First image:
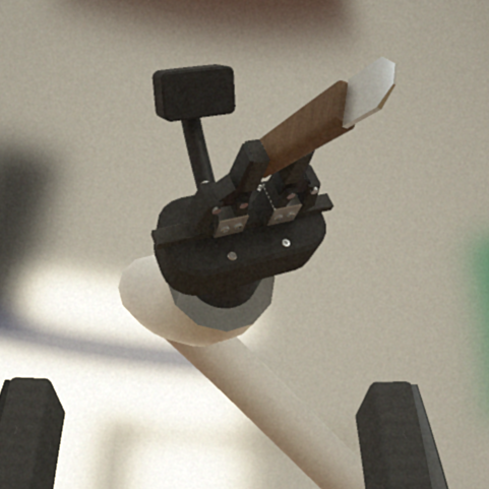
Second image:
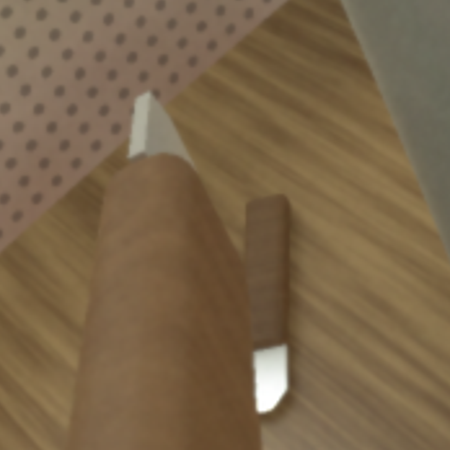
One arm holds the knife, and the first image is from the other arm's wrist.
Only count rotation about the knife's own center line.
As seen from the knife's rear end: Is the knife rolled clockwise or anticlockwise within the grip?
Anticlockwise

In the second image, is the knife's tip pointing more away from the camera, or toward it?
Away
